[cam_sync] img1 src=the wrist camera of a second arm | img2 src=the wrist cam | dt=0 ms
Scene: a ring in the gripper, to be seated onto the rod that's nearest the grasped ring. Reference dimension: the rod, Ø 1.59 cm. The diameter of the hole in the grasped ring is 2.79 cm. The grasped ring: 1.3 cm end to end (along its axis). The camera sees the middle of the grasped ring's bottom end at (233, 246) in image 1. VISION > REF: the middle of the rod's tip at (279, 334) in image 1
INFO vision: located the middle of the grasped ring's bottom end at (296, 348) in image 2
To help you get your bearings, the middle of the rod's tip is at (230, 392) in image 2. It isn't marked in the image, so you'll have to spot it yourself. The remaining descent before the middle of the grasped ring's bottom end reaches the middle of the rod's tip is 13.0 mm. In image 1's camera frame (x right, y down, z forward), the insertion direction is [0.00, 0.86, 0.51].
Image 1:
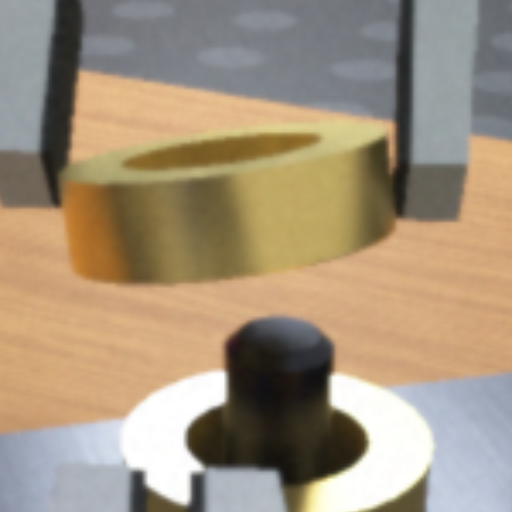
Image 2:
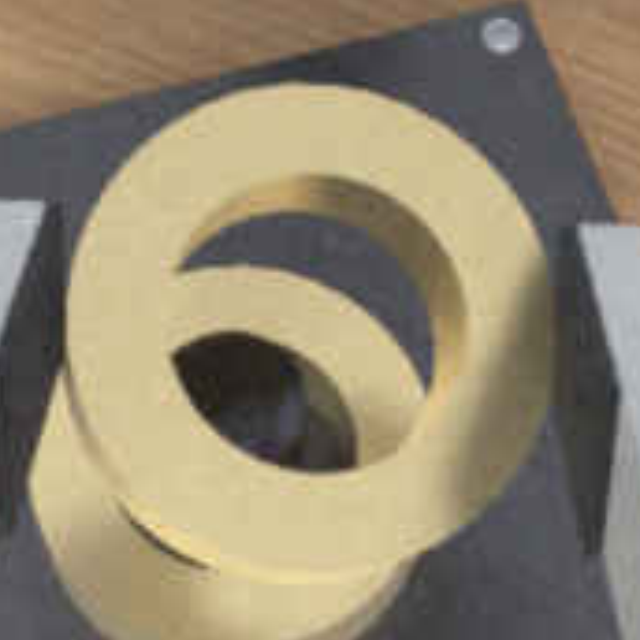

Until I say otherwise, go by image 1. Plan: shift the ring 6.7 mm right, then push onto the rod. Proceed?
No. Tilt the ring's rear end 8 degrees right and 12 degrees closer to the camera, pivoting on its lower end. Then make that move, and push it straight on.
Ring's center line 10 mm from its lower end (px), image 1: (224, 174)
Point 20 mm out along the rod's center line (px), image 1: (282, 201)
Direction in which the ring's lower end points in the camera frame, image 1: [0.13, 0.94, 0.31]
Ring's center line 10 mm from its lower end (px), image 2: (312, 328)
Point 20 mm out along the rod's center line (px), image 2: (225, 312)
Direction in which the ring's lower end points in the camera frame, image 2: [-0.18, 0.25, 0.95]
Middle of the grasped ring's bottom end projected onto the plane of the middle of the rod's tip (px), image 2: (294, 398)
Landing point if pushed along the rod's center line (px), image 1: (232, 331)
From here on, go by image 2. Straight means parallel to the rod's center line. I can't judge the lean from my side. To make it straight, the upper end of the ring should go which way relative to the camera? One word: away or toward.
away
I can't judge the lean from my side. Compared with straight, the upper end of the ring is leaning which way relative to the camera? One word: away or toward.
toward
